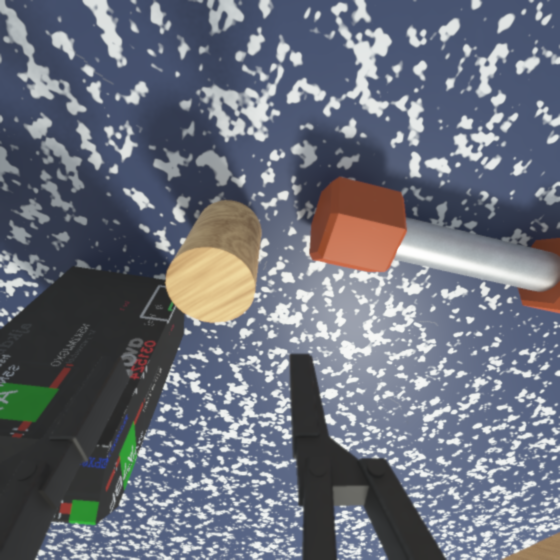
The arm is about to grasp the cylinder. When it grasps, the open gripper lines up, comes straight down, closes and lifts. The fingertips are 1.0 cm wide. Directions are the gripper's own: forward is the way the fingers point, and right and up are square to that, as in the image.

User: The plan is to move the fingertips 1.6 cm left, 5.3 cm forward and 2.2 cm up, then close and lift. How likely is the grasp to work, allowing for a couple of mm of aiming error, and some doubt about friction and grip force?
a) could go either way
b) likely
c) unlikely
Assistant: a
